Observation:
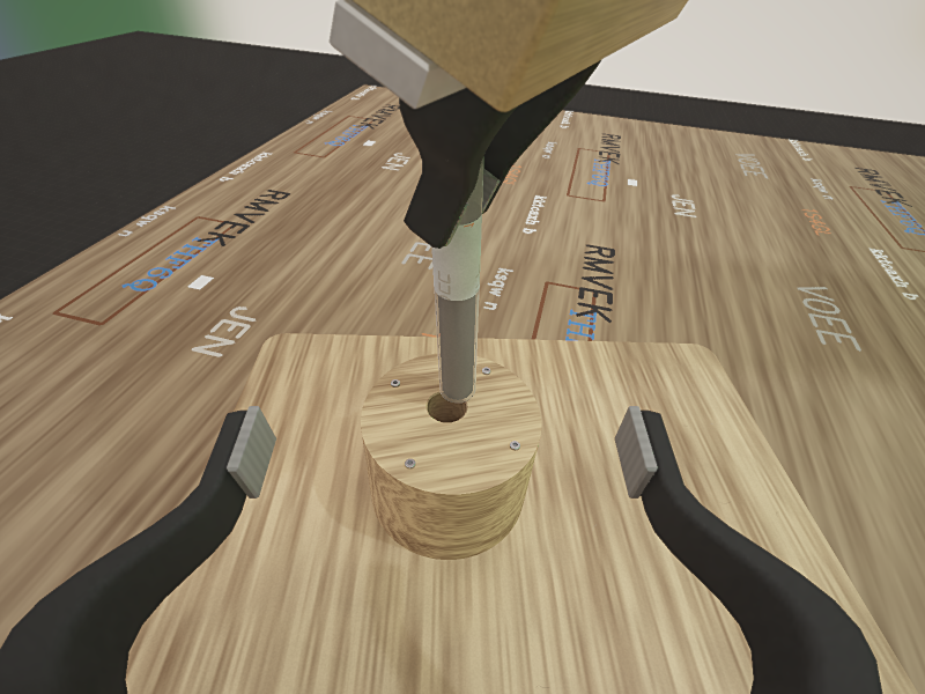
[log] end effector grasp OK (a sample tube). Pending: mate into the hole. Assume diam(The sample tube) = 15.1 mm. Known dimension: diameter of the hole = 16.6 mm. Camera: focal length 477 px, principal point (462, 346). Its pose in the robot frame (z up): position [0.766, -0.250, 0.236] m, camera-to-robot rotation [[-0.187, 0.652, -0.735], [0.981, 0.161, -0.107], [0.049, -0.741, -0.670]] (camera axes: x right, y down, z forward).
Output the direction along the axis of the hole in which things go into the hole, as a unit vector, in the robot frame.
[0.00, 0.00, -1.00]
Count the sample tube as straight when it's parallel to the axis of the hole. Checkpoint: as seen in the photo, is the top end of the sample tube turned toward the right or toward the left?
left
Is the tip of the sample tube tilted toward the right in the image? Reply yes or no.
yes
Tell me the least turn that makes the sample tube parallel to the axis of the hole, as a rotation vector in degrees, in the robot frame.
[-2, -5, 0]
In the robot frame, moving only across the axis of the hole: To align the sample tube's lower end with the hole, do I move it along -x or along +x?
+x
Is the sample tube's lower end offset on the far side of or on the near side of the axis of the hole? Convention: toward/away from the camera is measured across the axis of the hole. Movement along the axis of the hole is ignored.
Far side
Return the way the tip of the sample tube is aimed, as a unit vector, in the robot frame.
[-0.09, 0.03, -1.00]
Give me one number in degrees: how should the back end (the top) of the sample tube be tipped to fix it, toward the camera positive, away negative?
-5°
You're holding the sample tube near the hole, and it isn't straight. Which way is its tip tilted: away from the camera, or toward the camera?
away
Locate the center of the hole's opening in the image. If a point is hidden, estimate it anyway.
(446, 406)
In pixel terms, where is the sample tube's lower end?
(457, 390)
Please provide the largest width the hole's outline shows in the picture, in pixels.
39 px
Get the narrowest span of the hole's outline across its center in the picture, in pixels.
30 px
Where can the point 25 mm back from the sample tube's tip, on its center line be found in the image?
(457, 349)
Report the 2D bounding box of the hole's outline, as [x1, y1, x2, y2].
[427, 391, 466, 421]
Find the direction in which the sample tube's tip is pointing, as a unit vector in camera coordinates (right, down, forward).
[0.00, 0.69, 0.73]
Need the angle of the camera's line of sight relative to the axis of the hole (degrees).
41°
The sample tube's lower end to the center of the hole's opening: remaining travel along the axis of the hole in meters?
0.006 m
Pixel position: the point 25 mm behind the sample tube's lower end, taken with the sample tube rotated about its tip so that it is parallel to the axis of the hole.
(460, 345)
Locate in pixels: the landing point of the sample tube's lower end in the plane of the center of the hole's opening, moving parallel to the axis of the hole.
(457, 399)
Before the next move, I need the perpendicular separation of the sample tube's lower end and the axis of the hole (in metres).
0.006 m
